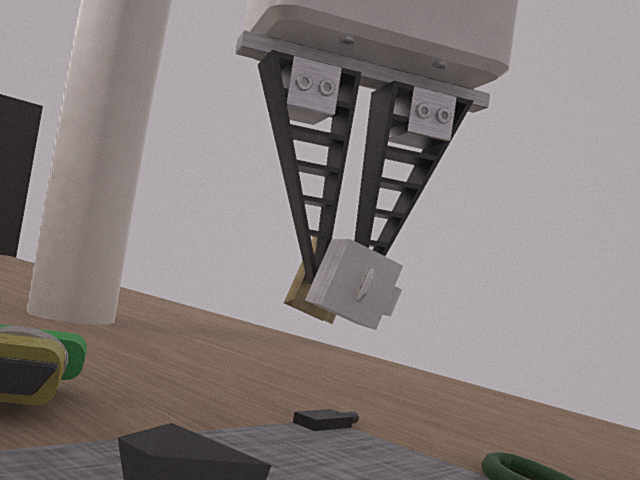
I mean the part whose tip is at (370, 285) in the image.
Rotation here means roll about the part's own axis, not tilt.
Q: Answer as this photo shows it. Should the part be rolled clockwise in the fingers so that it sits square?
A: No
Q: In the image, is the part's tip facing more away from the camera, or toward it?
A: Toward
